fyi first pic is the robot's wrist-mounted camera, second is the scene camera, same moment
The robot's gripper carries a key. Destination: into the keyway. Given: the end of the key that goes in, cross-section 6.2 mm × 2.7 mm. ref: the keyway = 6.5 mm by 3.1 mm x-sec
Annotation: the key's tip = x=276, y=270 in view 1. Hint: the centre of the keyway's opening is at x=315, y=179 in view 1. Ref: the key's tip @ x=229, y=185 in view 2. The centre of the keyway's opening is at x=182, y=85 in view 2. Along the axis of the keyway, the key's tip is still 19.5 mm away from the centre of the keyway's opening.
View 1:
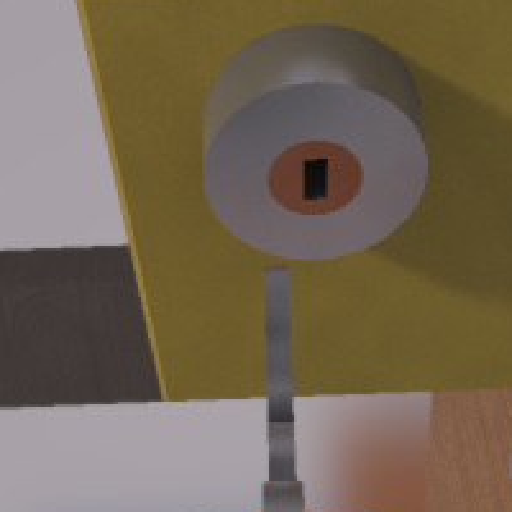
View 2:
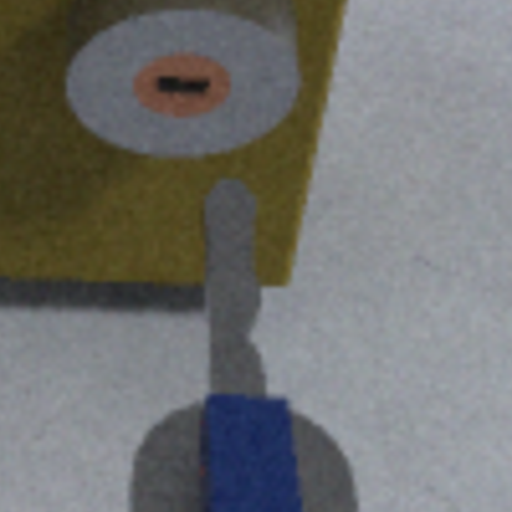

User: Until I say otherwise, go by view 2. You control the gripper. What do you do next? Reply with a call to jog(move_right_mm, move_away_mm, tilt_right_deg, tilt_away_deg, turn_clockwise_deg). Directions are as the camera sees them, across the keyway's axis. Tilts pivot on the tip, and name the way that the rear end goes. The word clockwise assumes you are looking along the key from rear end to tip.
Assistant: jog(-5.3, 4.7, 0, 0, -1)
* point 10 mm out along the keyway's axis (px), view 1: x=318, y=237
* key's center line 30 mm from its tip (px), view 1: x=283, y=491
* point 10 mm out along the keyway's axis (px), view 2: x=183, y=148
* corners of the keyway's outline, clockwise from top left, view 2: x=157, y=77, x=209, y=78, x=207, y=94, x=155, y=92
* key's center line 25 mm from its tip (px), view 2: x=236, y=360
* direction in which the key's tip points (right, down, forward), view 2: [0.07, -0.81, 0.59]
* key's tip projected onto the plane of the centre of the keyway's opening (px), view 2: x=224, y=59
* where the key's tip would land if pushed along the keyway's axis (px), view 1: x=272, y=151
